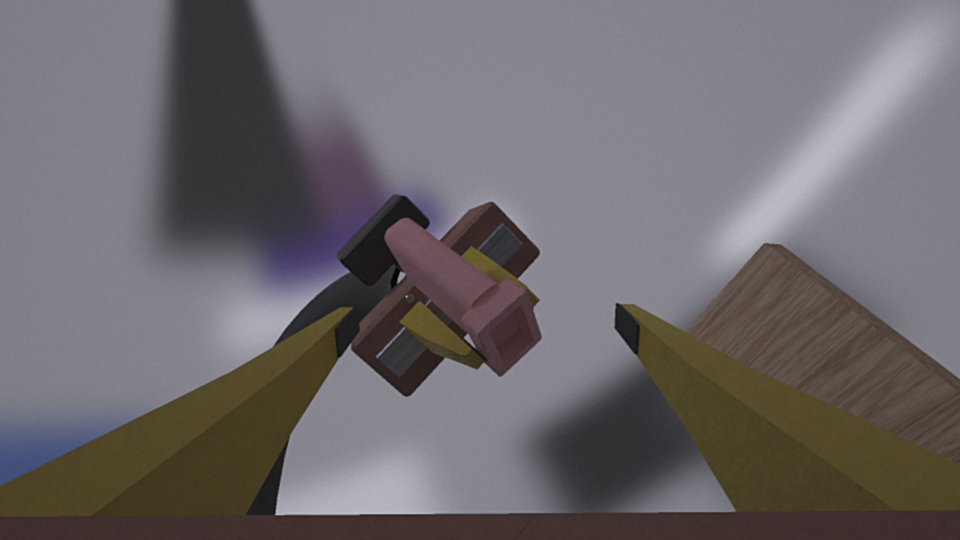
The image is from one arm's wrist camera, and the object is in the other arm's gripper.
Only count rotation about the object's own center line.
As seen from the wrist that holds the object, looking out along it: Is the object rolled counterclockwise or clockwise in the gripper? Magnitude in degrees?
counterclockwise, 10°

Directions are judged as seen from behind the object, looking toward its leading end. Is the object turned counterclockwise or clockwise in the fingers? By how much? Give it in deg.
counterclockwise, 10°

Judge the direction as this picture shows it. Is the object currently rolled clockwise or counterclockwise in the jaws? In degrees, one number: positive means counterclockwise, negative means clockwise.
-10

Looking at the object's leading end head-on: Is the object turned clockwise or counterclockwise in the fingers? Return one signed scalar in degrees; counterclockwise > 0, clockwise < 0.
-10
